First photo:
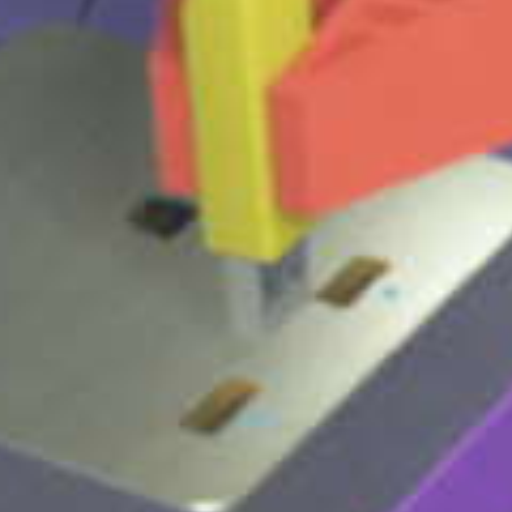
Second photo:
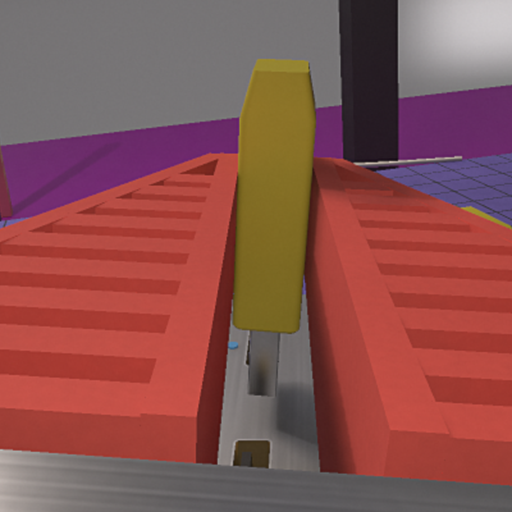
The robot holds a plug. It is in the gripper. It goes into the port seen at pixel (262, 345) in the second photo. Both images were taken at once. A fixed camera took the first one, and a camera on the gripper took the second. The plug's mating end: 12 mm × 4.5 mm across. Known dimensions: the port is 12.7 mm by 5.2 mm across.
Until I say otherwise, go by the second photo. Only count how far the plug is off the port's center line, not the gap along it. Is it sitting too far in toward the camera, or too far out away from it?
Too far in toward the camera
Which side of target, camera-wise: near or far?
Near.
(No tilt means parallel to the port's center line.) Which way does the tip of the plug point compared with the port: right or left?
Left
